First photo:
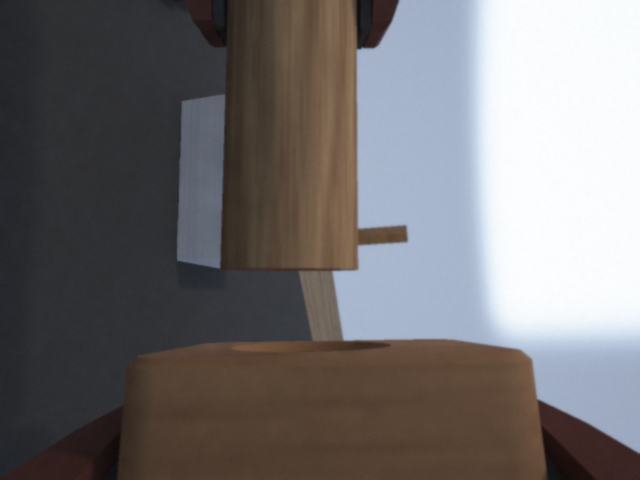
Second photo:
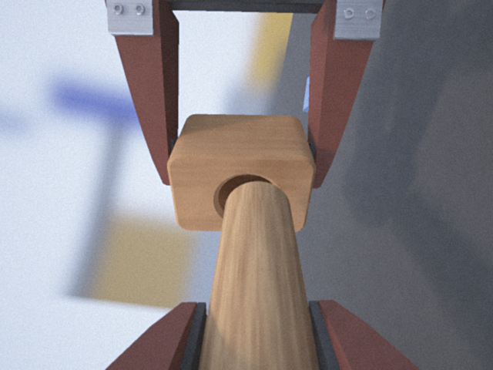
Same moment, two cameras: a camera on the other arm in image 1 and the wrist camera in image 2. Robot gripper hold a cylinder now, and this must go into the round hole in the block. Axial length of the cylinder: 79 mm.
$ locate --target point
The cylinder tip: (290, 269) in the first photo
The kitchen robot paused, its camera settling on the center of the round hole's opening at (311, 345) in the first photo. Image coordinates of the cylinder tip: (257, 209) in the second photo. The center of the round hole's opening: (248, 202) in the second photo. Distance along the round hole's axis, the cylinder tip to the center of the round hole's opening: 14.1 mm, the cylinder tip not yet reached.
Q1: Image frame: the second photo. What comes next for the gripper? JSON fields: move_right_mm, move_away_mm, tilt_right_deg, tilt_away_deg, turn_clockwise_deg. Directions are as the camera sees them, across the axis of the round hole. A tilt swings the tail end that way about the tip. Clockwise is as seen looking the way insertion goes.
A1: {"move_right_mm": -3.8, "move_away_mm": 7.8, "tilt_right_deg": 1, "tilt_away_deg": 6, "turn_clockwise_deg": 0}
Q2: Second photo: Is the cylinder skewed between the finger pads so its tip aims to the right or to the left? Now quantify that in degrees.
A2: 1° right
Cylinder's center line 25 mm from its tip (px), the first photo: (291, 138)
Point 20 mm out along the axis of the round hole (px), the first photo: (310, 246)
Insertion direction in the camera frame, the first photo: [0.02, 0.98, -0.21]
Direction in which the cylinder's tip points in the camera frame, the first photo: [0.00, 1.00, -0.10]
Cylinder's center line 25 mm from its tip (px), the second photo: (257, 256)
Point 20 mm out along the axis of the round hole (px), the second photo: (248, 235)
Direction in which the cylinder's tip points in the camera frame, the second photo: [0.03, -0.50, 0.87]
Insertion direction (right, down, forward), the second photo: [0.01, -0.59, 0.81]
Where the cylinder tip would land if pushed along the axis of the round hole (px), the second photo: (257, 187)
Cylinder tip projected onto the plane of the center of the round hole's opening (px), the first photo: (290, 348)
